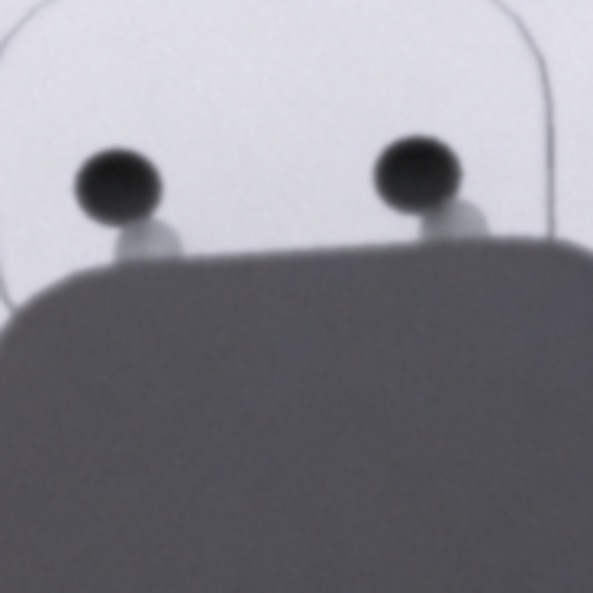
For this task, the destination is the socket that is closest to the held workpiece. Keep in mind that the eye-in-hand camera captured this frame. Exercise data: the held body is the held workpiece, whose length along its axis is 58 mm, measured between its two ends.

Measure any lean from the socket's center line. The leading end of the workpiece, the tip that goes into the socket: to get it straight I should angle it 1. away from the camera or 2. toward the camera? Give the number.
2
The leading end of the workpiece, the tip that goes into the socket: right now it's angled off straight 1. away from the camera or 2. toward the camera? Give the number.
1
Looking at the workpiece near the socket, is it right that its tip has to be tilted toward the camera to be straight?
Yes
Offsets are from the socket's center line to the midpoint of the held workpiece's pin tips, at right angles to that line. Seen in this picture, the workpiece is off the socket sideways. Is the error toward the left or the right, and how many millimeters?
Toward the right, 1.9 mm
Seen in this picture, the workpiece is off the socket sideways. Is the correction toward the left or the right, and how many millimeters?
Toward the left, 1.9 mm
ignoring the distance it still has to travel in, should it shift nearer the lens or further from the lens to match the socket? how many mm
nearer the lens, 2.3 mm
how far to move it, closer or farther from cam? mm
closer, 2.3 mm
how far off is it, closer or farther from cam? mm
farther, 2.3 mm
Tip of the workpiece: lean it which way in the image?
Right
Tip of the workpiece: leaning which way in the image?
Left
